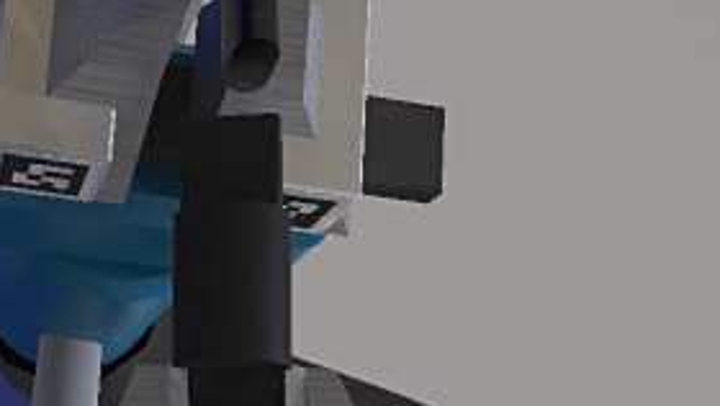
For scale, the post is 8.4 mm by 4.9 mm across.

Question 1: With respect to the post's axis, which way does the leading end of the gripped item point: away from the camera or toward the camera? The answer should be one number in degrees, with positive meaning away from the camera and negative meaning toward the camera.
-17
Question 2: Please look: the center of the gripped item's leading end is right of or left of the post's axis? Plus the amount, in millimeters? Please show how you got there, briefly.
Leading end at [234, 139], post at [251, 66]
Gap along the axis ≈ 8.3 mm
Pushed straight on, it lands at [233, 76]
Its miss has a component of 17.7 px left
Scale that way ≈ 9.45 px/mm
Offset = 17.7 / 9.45 = 1.9 mm
So: 1.9 mm left
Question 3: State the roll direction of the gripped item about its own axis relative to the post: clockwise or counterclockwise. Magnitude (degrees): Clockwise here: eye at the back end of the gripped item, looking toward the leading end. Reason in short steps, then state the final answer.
Across its leading end, its midline runs from [187, 141] to [282, 136]
Matched to the post, that would run from [188, 135] to [279, 142]
So it's rolled about 20° counterclockwise
So: 20° counterclockwise
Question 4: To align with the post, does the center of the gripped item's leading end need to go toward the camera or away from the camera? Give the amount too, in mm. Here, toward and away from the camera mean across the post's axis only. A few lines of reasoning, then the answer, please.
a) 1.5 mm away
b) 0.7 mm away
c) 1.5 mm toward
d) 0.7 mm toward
Leading end at [234, 139], post at [251, 66]
Gap along the axis ≈ 8.3 mm
Pushed straight on, it lands at [233, 76]
Its miss has a component of 9.5 px away from the camera
Scale that way ≈ 6.46 px/mm
Offset = 9.5 / 6.46 = 1.5 mm
So: c
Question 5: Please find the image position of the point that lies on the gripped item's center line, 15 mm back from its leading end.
[234, 279]
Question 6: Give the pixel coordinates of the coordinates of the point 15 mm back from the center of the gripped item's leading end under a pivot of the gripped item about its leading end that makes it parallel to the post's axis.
[235, 261]
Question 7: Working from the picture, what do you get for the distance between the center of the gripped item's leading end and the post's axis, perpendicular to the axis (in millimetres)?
2.4
